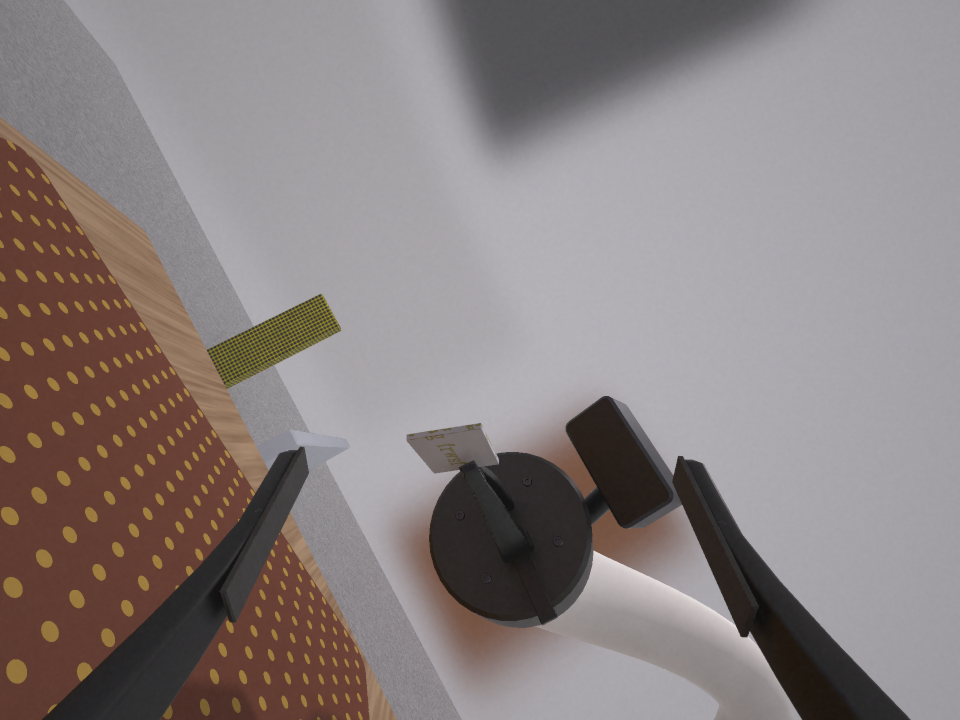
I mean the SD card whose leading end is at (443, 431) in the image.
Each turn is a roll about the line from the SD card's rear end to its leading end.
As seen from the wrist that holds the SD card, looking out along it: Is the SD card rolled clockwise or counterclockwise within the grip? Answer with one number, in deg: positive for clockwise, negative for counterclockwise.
-19
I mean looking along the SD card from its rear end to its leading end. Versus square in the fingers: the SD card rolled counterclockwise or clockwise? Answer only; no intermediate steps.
counterclockwise
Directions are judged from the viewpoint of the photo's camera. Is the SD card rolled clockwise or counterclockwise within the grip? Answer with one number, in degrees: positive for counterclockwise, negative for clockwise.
-19
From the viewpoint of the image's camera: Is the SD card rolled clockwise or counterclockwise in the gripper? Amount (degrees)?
clockwise, 19 degrees
